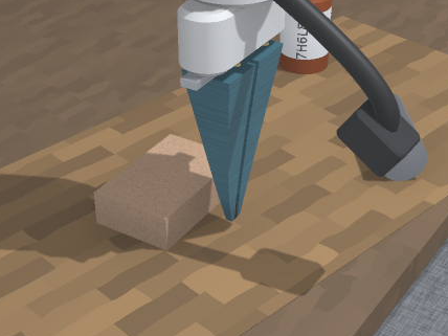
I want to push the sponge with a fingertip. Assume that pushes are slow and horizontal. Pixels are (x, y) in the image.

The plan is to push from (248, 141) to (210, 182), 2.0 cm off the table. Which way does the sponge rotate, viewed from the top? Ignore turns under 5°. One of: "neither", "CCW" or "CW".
CW
